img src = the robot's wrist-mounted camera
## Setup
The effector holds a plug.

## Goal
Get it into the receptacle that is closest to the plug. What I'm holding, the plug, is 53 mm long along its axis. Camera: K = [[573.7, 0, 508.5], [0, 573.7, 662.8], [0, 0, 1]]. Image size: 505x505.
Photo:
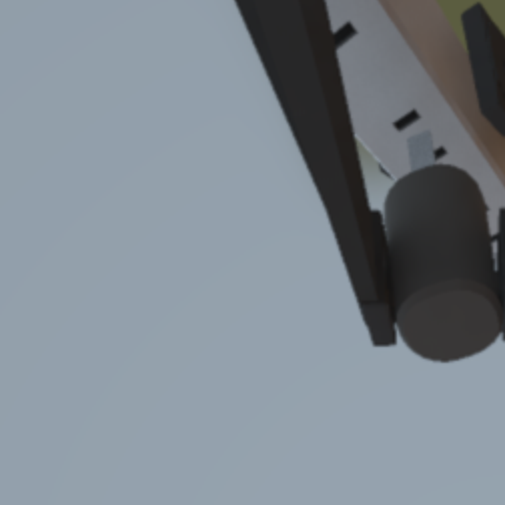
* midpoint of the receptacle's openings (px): (420, 139)
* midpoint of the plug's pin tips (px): (428, 160)
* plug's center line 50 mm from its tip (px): (450, 317)
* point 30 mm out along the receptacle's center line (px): (428, 243)
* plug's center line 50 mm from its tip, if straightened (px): (441, 342)
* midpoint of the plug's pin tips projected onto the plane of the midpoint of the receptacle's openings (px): (425, 117)
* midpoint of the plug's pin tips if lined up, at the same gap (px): (423, 180)
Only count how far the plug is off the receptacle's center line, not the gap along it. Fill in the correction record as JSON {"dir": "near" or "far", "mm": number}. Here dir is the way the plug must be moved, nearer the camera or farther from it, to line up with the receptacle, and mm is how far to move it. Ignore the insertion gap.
{"dir": "far", "mm": 6}
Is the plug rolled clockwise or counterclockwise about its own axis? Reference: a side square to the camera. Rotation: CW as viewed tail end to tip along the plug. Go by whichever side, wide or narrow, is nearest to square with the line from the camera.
counterclockwise
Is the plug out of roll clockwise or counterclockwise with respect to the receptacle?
clockwise
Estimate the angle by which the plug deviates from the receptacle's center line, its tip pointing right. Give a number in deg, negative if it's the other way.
-3
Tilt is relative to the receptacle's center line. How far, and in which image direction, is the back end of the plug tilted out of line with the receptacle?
3° to the right
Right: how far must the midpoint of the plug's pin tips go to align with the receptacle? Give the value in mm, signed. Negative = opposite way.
-2
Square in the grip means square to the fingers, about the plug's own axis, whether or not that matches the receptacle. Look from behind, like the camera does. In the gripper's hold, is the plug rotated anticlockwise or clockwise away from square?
It's rotated anticlockwise by 17 degrees.
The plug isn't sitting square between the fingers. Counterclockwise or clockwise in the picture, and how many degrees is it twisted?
Counterclockwise, 17°
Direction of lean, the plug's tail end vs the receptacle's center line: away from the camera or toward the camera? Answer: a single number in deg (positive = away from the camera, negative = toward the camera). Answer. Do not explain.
-11
